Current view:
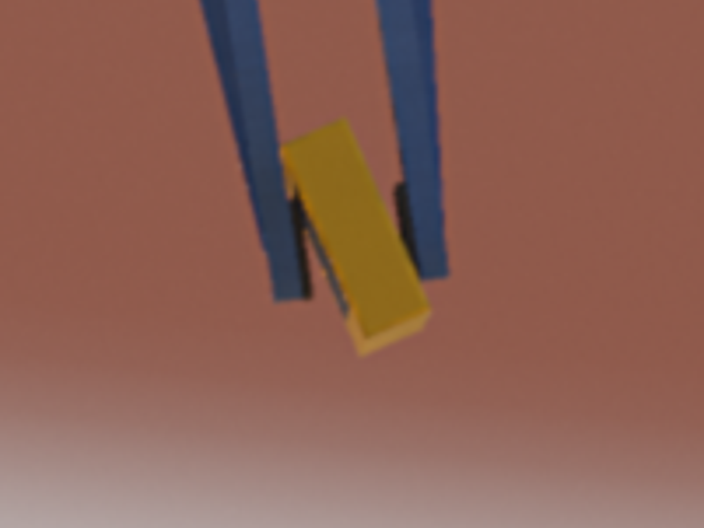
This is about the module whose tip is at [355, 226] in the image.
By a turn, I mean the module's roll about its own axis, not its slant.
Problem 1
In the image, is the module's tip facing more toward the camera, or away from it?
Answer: toward
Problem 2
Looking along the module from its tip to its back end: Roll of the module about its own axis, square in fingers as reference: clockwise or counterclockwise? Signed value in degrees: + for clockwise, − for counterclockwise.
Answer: -15
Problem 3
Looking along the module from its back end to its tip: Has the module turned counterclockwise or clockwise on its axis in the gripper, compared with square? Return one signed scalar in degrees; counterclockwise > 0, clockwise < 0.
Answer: -15
